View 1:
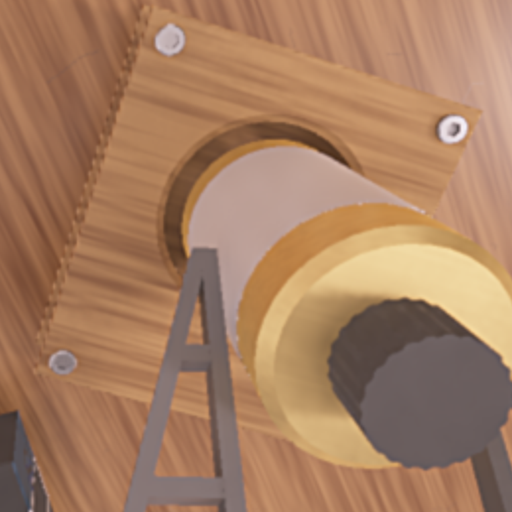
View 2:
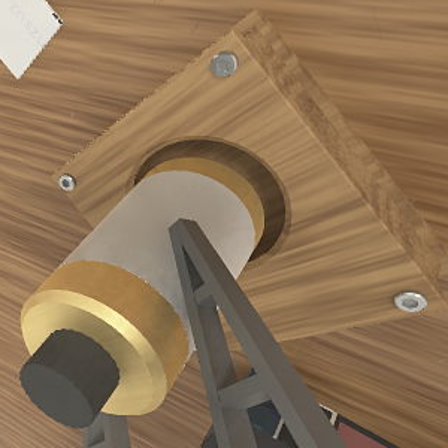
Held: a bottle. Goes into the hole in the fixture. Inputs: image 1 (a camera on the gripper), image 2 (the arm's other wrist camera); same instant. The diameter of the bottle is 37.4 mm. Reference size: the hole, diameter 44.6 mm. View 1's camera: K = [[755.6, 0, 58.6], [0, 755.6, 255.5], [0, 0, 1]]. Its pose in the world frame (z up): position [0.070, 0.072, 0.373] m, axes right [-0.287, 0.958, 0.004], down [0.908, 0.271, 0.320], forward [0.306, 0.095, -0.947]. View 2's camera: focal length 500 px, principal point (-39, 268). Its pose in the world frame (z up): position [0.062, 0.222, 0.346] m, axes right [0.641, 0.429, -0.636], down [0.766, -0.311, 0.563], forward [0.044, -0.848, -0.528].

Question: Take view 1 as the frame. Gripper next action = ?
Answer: It's lined up and straight, so slide it straight in.
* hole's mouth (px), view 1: (263, 221)
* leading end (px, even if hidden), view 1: (264, 221)
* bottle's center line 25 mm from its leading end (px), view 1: (298, 257)
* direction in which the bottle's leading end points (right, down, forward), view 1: [0.00, -0.32, 0.95]
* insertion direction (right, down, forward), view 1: [0.00, -0.32, 0.95]
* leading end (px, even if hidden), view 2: (197, 211)
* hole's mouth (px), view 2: (199, 210)
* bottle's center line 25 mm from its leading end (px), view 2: (162, 256)
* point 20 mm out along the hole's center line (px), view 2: (172, 245)
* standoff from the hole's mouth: 1.1 mm
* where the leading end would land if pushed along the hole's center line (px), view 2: (198, 209)
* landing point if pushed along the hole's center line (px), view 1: (263, 220)
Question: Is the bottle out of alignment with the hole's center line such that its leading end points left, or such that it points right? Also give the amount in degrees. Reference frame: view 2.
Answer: 0°
